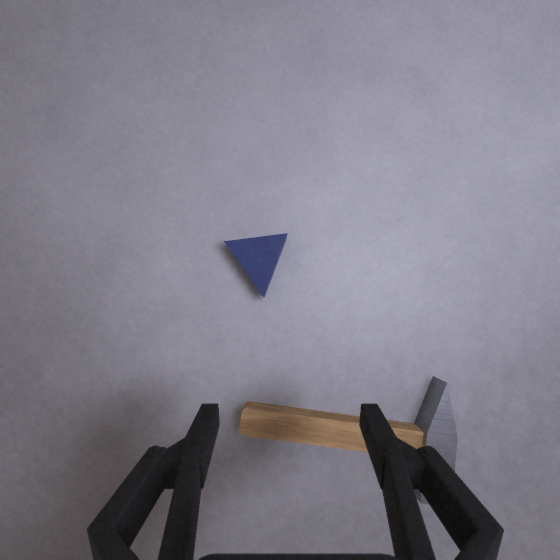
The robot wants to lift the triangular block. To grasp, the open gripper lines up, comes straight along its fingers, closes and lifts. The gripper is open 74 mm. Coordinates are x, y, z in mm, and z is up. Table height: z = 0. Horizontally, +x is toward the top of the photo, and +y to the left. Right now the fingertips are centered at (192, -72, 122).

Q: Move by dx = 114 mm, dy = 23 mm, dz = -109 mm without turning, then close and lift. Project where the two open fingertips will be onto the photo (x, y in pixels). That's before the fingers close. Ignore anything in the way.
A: (218, 241) and (300, 241)

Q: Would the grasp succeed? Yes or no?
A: Yes

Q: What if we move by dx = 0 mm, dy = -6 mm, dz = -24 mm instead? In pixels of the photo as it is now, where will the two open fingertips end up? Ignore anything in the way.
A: (236, 401) and (360, 401)

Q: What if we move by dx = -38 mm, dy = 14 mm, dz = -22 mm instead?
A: (201, 469) and (327, 469)

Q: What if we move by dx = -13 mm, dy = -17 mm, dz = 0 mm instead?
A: (250, 439) and (392, 440)

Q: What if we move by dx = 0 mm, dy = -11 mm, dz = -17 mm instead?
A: (243, 404) and (371, 404)
